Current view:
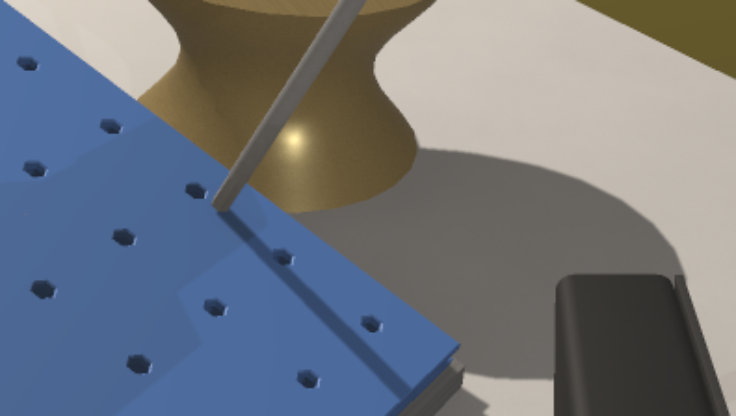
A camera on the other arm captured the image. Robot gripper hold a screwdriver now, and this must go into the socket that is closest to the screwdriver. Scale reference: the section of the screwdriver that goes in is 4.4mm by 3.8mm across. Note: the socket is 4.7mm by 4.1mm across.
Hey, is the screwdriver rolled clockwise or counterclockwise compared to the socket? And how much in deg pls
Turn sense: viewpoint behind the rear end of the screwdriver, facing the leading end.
Can't tell exactly from this view: somewhere between 14.0 deg clockwise and 20.0 deg counterclockwise. I'd look again from closer, or from another side.

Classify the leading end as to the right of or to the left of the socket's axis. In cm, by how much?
0.6 cm right

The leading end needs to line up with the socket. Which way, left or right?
Left

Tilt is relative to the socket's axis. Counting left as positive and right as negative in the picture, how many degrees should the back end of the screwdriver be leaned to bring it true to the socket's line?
8.7°

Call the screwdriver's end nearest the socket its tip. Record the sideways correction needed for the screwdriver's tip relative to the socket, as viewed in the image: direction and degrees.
Right, 8.7°

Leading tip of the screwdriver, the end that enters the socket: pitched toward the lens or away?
Away

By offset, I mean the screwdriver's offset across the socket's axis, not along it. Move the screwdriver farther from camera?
Yes

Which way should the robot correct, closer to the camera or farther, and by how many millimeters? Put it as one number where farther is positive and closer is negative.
+3 mm
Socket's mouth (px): (196, 190)
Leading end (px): (219, 205)

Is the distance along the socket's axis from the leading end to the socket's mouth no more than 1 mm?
Yes
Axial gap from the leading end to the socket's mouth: 0.0 cm
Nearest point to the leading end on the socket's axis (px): (197, 189)
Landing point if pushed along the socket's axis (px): (219, 207)
